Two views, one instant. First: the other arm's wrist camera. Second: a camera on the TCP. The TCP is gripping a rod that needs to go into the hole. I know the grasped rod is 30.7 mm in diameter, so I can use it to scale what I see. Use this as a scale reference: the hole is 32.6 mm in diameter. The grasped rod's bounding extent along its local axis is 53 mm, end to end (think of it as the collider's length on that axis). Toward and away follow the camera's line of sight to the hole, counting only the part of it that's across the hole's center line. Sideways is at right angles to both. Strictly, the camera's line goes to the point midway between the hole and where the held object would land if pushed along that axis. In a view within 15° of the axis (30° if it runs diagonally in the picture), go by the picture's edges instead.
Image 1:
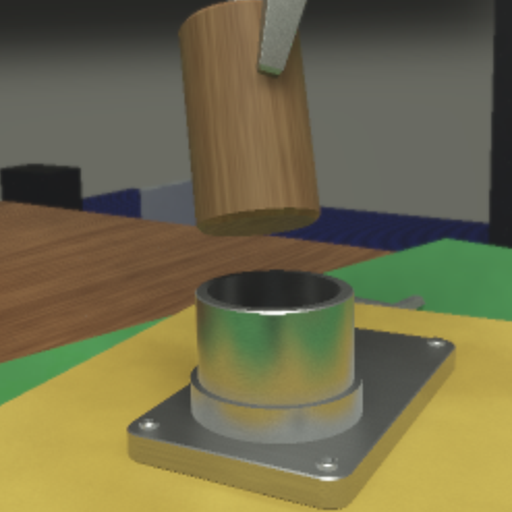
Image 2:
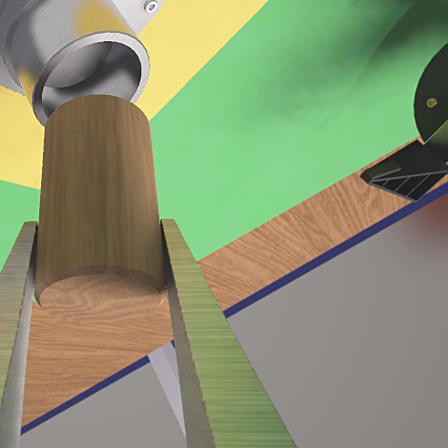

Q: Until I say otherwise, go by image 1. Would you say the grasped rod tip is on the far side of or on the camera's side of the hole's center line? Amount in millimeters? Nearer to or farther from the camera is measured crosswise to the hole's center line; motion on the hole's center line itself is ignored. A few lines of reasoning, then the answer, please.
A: Image 1: leading end at (258, 226), hole at (273, 288)
Image 2: leading end at (97, 132), hole at (92, 89)
Let g be the gap along the axis, d the offset away from image 1's camera, and s the offset to the right in image 1
s ≈ -3.3 mm
In image 1 it looks 15.4 mm out along the axis: 0.96 g + 0.27 d = 15.4
In image 2 it looks -4.9 mm across the axis (right is positive): -0.77 d + 0.64 s = -4.9
Solving: g = 15.0 mm, d = 3.6 mm
Answer: Far side, 3.6 mm
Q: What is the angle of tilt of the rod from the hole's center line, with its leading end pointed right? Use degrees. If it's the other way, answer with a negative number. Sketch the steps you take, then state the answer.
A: Leading end at (258, 226)
50 mm back along its center line: (238, 35)
If it were straight, that would be at (253, 18)
The difference has a component of 16.9 px left
At about 4.08 px/mm, that's 16.9 / 4.08 = 4.1 mm
Its tail end leans asin(4.1 / 50) = 5° that way, so its leading end points right
Answer: 5
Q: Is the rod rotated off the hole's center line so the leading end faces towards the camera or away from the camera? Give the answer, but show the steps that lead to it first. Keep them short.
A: If it were straight, the rod would be seen about 79° from end-on
It's seen about 99° from end-on
Its tail end leans 99 - 79 = 20° away from the camera, so its leading end points towards the camera
Answer: Towards
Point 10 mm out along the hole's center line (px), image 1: (272, 249)
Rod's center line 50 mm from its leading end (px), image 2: (99, 288)
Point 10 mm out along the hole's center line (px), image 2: (105, 111)
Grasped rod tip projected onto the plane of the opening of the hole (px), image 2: (78, 98)
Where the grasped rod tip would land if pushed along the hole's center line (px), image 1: (260, 285)
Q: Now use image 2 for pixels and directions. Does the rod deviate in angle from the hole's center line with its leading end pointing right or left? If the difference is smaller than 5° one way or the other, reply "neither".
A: Right
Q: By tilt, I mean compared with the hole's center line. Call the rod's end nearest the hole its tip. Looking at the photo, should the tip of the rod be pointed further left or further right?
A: It should be pointed further left.
